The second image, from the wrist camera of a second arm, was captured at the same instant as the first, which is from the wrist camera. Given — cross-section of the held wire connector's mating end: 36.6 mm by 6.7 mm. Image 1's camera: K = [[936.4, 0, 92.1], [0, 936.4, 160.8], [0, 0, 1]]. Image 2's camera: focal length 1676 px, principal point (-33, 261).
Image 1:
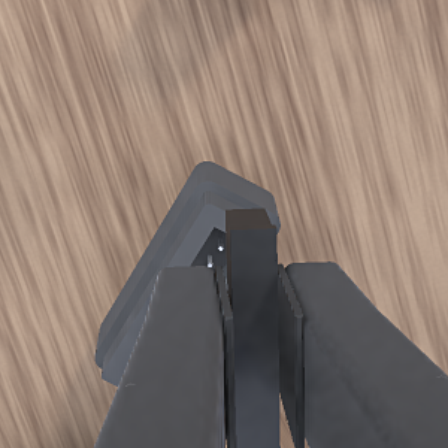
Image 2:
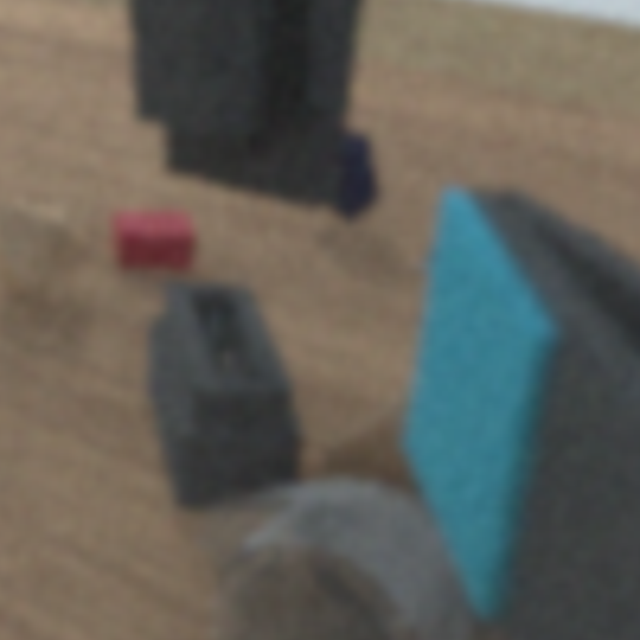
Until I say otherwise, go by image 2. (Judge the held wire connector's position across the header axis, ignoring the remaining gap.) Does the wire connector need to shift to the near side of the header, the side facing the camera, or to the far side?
near

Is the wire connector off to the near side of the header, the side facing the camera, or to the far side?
far

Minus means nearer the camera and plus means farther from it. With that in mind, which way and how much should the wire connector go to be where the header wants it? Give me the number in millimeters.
-15 mm

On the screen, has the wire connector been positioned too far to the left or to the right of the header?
It has been positioned too far to the right.

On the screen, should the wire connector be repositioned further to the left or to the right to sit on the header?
It should be repositioned further to the left.

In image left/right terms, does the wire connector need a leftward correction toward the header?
Yes

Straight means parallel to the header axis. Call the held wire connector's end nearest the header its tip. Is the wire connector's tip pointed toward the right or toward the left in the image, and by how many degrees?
Toward the right, 2°

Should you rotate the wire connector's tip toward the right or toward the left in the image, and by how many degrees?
Toward the left, 2°

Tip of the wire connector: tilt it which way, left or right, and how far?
2° to the left

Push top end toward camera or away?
toward

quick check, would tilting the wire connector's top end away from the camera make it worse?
yes
